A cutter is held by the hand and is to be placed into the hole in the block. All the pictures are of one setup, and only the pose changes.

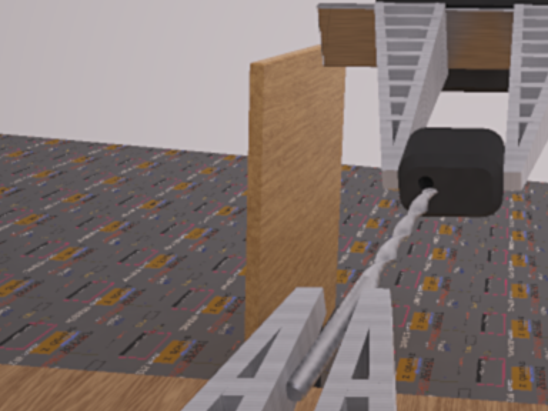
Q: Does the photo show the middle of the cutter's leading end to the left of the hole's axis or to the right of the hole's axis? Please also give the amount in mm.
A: 1 mm right
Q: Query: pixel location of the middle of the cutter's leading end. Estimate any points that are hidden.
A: [430, 191]
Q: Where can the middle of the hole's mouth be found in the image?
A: [425, 183]

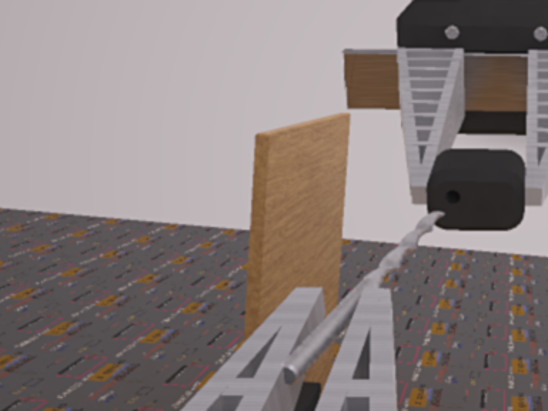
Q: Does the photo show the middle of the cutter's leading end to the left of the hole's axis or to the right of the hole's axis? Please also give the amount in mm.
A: 3 mm left
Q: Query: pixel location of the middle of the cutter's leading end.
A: [436, 214]
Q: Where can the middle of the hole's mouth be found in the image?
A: [452, 197]

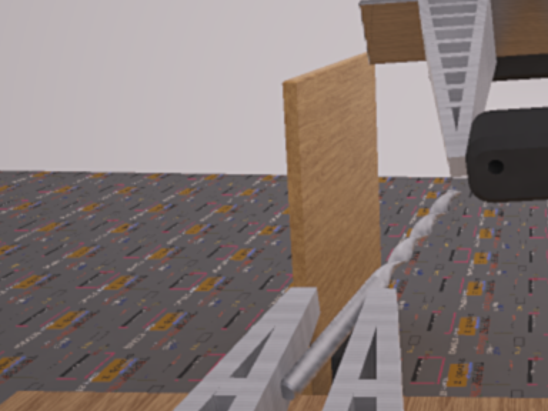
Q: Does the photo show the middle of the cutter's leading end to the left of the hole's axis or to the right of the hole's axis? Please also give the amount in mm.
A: 8 mm left
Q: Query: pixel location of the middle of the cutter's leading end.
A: [454, 192]
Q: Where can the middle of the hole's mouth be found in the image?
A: [495, 167]
